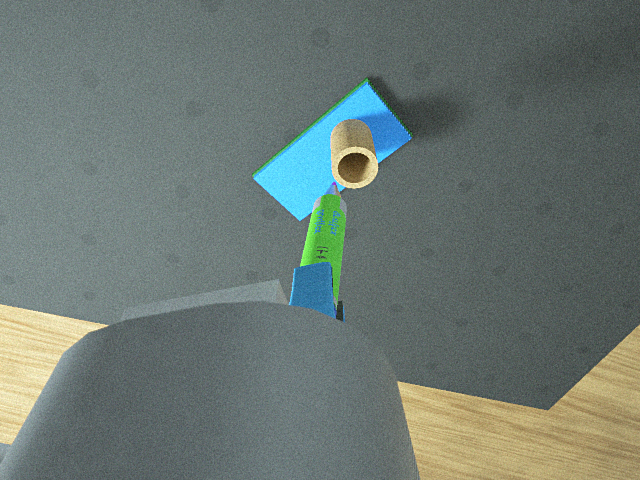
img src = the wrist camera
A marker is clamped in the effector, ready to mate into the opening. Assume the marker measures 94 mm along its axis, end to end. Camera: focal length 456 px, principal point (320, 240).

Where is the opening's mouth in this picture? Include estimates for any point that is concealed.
(354, 168)

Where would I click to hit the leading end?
(334, 182)

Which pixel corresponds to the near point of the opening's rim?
(353, 152)

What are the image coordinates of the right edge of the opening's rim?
(372, 166)

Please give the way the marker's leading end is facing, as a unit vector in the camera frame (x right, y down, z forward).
[0.10, -0.57, 0.81]

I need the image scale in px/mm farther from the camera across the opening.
1.7

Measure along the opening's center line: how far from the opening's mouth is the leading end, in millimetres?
27.8 mm

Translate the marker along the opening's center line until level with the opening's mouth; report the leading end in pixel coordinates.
(332, 155)

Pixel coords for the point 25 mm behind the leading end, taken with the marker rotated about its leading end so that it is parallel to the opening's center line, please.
(335, 212)

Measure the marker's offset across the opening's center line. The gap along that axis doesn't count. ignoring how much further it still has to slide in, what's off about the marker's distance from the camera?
it's too close

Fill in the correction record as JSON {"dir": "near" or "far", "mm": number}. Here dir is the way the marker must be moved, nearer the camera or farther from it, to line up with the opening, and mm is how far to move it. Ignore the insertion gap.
{"dir": "far", "mm": 8.4}

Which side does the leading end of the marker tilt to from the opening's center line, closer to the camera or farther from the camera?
farther

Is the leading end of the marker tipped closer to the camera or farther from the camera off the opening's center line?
farther

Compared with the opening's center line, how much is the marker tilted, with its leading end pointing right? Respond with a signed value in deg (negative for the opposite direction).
6
